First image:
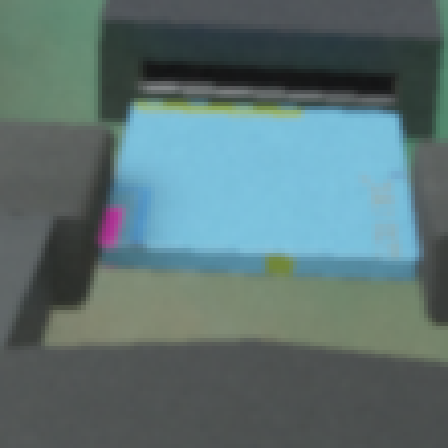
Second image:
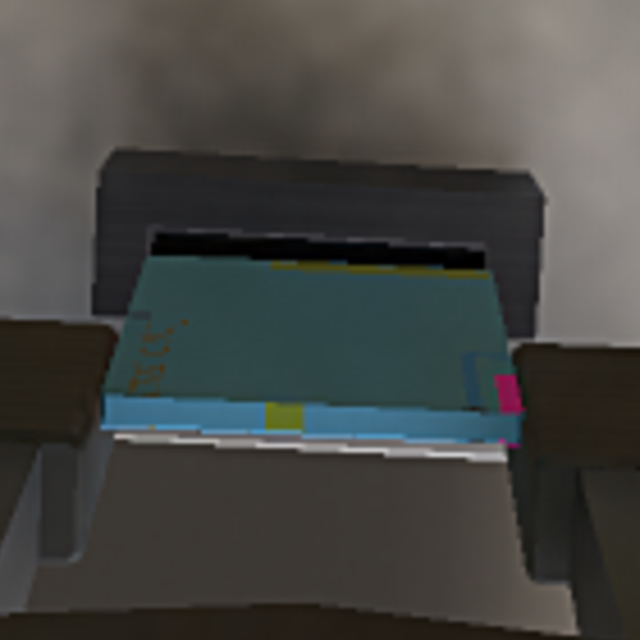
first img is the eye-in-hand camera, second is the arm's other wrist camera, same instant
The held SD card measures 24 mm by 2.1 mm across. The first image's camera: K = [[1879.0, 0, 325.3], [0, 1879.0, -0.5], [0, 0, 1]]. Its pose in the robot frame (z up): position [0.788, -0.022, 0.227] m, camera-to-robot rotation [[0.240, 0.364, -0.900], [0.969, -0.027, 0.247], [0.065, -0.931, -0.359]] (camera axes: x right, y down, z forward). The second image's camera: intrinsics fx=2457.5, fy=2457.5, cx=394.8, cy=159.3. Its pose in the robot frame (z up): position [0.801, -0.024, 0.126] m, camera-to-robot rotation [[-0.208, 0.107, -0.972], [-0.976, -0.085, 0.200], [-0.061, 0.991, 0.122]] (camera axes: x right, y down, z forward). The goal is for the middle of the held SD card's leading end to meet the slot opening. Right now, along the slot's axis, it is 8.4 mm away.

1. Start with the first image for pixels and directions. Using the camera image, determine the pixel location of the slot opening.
[268, 81]
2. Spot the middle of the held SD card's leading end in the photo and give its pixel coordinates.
[265, 117]
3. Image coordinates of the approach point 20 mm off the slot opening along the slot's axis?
[263, 174]
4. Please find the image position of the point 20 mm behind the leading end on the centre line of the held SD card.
[261, 201]
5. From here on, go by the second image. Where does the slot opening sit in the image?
[318, 256]
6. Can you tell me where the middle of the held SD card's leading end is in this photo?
[319, 276]
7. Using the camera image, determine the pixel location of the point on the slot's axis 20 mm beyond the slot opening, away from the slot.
[316, 306]
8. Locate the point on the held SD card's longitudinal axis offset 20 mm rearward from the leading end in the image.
[314, 358]
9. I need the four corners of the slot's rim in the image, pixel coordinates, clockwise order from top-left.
[152, 230], [485, 249], [483, 282], [150, 263]
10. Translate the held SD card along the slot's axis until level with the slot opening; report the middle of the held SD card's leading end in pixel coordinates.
[319, 256]
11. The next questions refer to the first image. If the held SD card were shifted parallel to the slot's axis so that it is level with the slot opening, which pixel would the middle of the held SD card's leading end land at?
[267, 80]
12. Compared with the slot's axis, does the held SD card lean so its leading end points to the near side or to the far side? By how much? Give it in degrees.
Far side, 5 deg
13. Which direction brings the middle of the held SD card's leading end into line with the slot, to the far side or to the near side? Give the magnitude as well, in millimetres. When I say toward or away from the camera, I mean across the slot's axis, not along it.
0.0 mm
